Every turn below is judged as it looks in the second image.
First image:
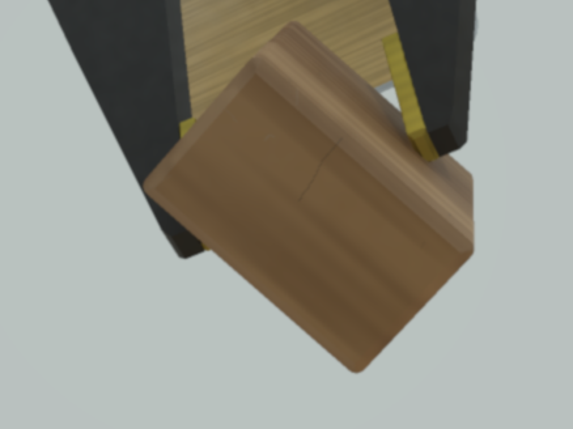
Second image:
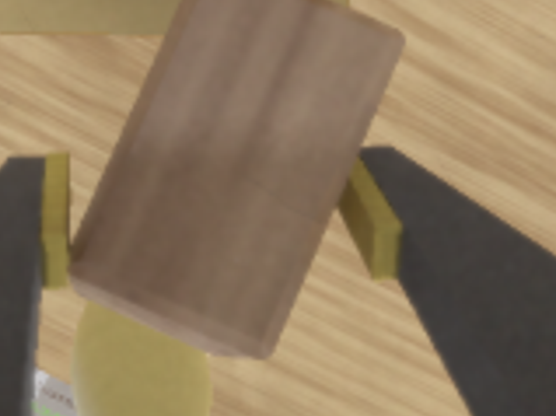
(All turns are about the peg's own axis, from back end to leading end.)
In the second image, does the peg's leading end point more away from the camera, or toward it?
Away

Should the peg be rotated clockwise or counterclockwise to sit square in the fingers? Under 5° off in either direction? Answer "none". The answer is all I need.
Counterclockwise
